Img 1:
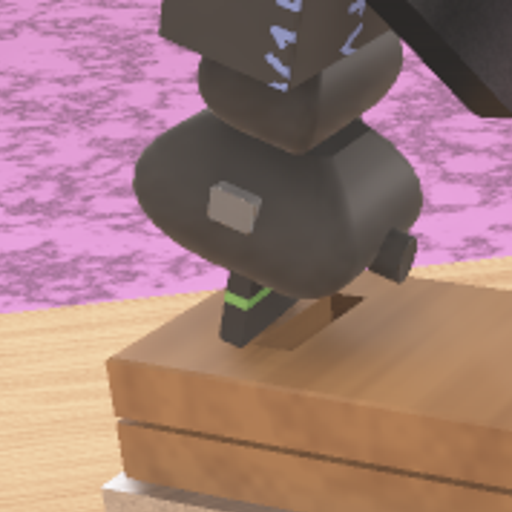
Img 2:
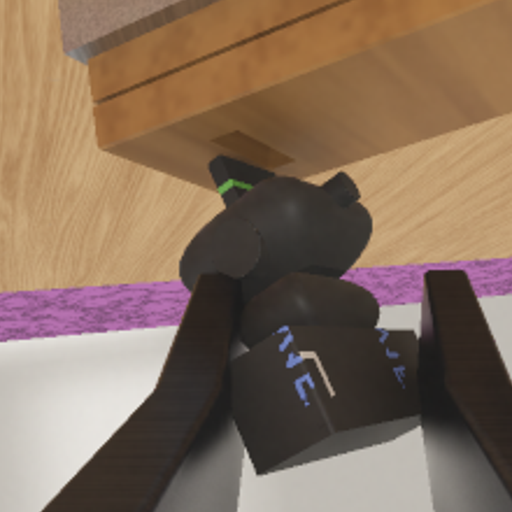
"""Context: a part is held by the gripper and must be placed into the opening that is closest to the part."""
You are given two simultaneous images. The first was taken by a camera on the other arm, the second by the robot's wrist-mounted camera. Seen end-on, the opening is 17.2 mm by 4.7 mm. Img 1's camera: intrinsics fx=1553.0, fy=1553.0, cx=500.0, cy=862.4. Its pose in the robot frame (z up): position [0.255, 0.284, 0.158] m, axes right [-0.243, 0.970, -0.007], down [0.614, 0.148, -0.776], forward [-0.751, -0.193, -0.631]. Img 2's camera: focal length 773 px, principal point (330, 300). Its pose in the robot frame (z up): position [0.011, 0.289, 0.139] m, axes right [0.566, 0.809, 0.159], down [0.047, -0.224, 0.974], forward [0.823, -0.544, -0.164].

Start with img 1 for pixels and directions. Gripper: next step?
Tilt the part's rear end 15° left and 9° away from the camera, pivoting on its tip. Roll it 4° clockwise, as seen from its rear end. Shift the part 5.4 mm right. Then guide it straight in.
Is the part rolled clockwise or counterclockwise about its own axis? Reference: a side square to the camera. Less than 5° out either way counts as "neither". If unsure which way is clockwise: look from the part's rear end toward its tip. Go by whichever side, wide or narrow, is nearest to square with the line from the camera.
Clockwise
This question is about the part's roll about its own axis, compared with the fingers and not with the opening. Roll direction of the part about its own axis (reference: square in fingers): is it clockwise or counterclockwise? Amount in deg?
Counterclockwise, 32°
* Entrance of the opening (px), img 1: (311, 320)
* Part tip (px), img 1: (261, 319)
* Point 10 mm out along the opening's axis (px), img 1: (303, 224)
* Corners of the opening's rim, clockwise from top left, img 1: (252, 344), (330, 292), (367, 297), (291, 351)
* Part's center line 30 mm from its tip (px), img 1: (311, 28)
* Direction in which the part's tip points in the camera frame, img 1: [-0.27, 0.67, 0.69]
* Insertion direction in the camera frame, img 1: [0.01, 0.78, 0.63]
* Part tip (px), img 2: (242, 168)
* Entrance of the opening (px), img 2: (255, 151)
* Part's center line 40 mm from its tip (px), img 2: (352, 404)
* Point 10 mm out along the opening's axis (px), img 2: (265, 215)
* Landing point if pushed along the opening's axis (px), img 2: (242, 164)
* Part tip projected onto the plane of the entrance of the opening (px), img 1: (261, 324)
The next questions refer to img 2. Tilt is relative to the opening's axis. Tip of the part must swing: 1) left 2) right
2
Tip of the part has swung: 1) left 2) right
1
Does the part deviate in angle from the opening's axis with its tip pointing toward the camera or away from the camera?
Away
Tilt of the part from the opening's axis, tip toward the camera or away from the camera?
Away
